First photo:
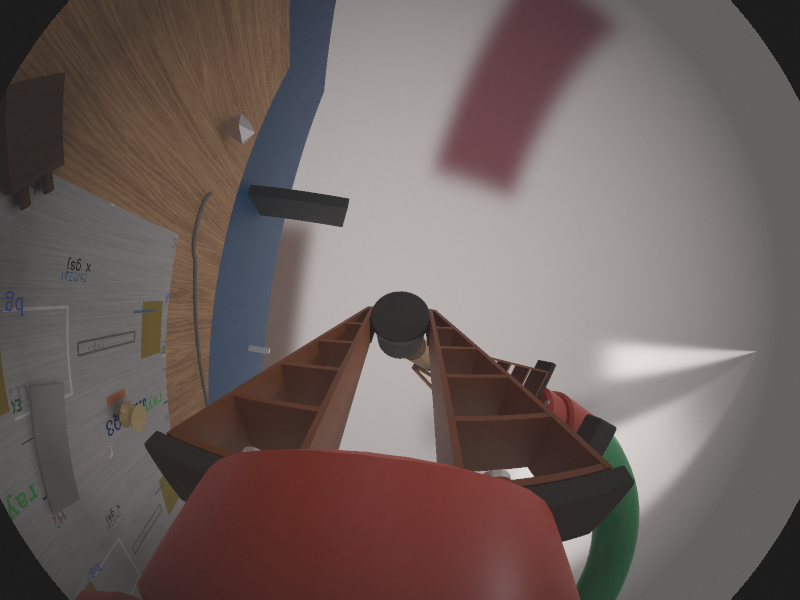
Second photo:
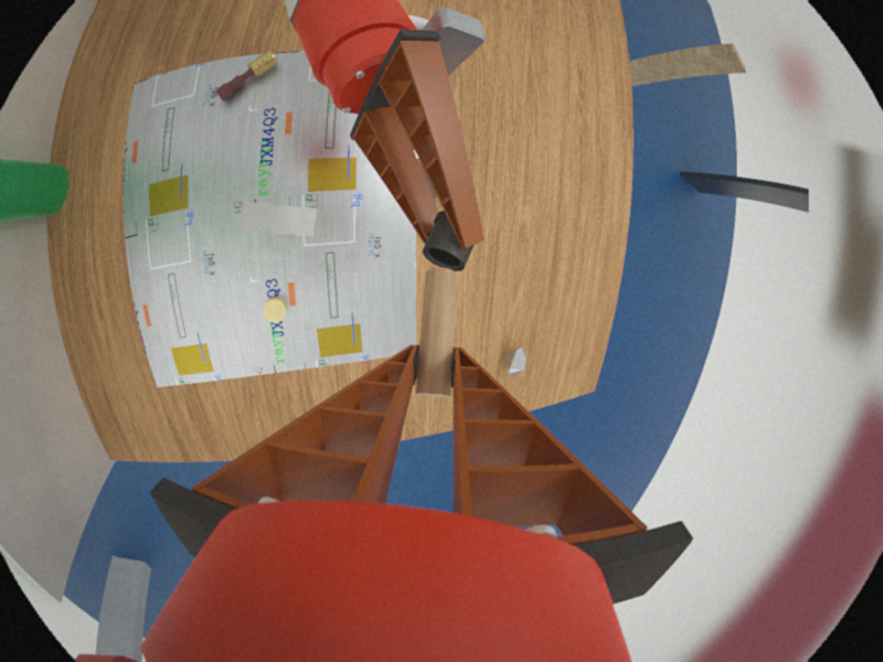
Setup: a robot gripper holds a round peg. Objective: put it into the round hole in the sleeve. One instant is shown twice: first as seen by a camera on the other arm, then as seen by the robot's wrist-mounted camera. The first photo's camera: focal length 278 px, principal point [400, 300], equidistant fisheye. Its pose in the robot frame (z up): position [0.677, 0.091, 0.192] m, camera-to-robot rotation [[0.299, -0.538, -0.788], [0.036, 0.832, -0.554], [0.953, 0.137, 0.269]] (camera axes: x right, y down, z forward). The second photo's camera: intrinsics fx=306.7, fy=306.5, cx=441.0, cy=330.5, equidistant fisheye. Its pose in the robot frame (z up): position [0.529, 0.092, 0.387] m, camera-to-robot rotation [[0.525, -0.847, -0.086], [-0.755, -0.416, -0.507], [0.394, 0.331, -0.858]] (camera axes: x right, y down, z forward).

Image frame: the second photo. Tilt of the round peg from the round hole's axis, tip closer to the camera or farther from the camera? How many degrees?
farther, 10°
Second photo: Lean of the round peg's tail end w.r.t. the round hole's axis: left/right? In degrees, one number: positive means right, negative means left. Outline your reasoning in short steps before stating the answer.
Tip at [441, 275]
50 mm back along its center line: [434, 373]
If it were straight, that would be at [401, 366]
The difference has a component of 32.0 px right
At about 2.13 px/mm, that's 32.0 / 2.13 = 15.0 mm
Its tail end leans asin(15.0 / 50) = 17° that way, so its tip points left
Final answer: 17
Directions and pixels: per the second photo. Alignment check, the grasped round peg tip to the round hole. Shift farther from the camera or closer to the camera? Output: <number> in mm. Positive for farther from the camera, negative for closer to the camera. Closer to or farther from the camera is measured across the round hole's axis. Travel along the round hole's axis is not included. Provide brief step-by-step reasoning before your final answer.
The second photo: tip at [441, 275], round hole at [443, 259]
The first photo: tip at [412, 346], round hole at [400, 337]
Let g be the gap along the axis, d the offset away from the second photo's camera, and s the offset to the right in the second photo
s ≈ 2.4 mm
In the second photo it looks 7.6 mm out along the axis: 0.92 g + 0.38 d = 7.6
In the first photo it looks 6.9 mm across the axis (right is positive): -0.91 d + 0.41 s = 6.9
Solving: g = 10.9 mm, d = -6.5 mm
Final answer: 6.5
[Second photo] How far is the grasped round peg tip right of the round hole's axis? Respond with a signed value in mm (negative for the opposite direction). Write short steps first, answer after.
Tip at [441, 275], round hole at [443, 259]
Gap along the axis ≈ 11.0 mm
Pushed straight in, it lands at [449, 257]
Its miss has a component of 4.6 px right
Scale that way ≈ 1.89 px/mm
Offset = 4.6 / 1.89 = 2.4 mm
Final answer: 2.4
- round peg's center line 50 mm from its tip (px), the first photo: [427, 359]
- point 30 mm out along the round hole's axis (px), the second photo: [420, 309]
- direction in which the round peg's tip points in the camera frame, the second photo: [0.06, -0.95, 0.30]
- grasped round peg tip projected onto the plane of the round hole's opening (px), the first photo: [413, 338]
